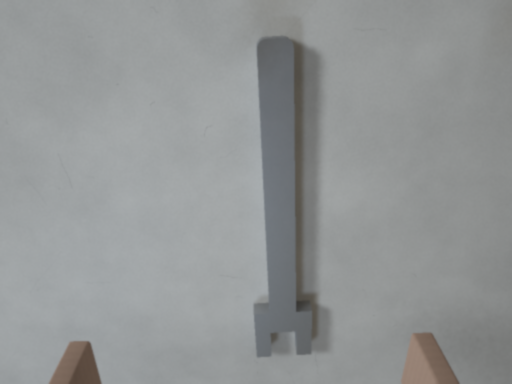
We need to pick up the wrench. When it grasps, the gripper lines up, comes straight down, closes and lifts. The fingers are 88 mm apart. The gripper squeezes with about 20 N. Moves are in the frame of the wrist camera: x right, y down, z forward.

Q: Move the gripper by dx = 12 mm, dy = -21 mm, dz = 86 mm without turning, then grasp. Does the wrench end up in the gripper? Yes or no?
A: No

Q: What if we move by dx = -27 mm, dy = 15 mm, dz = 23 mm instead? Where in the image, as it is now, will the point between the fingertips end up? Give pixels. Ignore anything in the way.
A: (175, 375)

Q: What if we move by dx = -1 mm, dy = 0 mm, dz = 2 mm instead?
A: (247, 359)

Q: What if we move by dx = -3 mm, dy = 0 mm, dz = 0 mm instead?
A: (241, 360)
